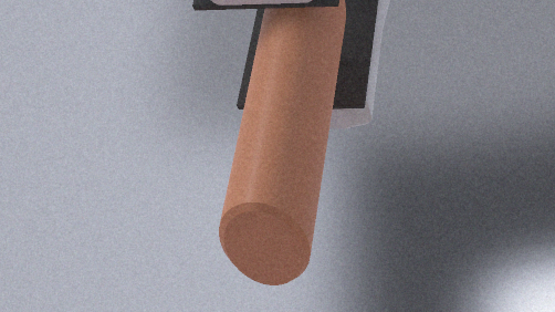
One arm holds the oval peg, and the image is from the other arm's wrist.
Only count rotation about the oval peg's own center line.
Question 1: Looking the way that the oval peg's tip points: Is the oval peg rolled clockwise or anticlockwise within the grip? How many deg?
Anticlockwise, 9°
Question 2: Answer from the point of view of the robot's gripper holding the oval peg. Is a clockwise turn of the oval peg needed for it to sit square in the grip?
Yes
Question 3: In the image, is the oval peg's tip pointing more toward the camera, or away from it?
Toward
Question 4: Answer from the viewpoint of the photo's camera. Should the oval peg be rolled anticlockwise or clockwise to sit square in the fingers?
Anticlockwise
